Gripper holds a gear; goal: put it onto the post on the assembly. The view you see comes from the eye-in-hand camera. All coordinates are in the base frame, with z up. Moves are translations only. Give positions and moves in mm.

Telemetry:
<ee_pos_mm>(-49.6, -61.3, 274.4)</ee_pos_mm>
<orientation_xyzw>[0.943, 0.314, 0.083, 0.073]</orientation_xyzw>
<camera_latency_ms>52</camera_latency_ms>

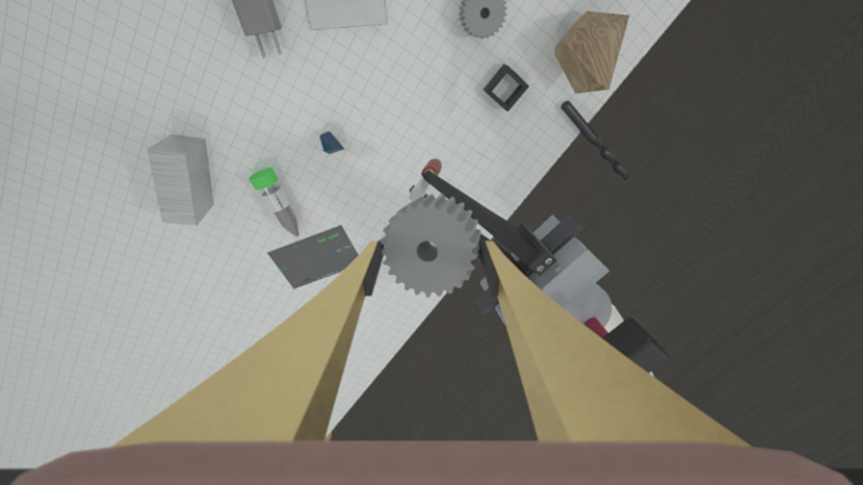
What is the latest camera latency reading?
52 ms
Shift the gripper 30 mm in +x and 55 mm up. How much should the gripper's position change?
(30.0, 0.0, 55.0)
